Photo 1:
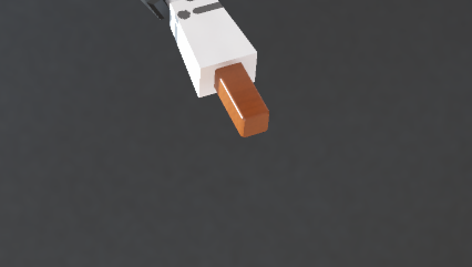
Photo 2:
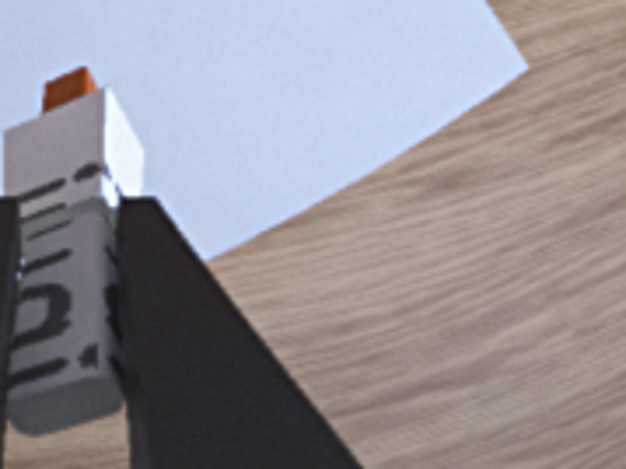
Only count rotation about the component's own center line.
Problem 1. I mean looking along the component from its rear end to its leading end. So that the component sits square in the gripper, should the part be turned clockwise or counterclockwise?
clockwise
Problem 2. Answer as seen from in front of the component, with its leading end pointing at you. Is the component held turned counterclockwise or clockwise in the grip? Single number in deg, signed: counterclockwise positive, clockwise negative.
-26.8
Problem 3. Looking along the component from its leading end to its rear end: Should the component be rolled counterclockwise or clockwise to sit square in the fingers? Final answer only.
counterclockwise
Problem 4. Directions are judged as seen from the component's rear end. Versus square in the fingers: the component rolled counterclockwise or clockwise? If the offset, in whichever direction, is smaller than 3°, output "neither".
counterclockwise
